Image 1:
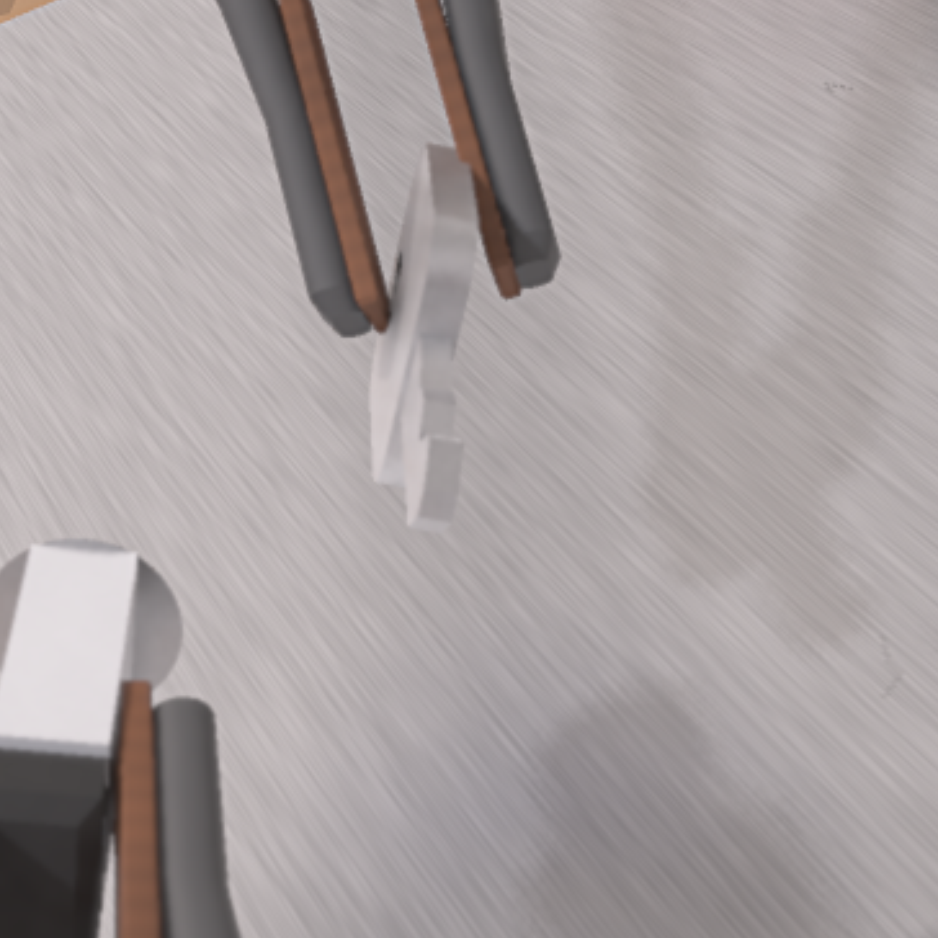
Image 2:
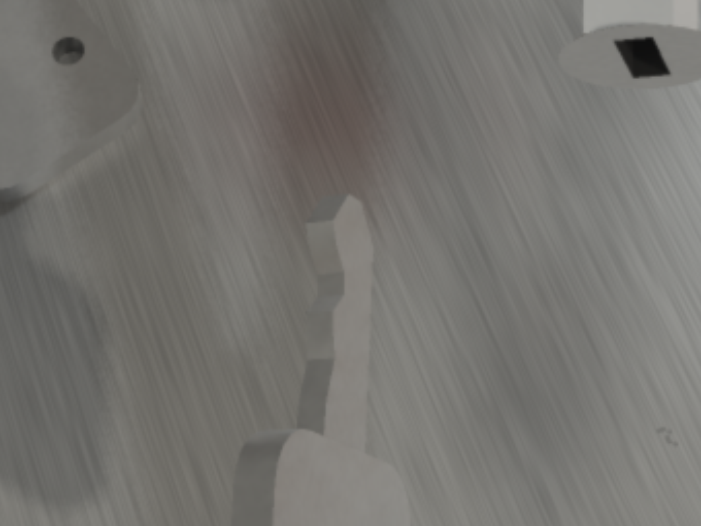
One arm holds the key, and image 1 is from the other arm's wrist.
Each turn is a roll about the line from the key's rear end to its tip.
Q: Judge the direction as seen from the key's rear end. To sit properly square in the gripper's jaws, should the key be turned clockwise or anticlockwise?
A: Clockwise
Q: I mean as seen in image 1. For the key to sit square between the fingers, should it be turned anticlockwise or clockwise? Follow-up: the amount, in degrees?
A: Anticlockwise, 28°
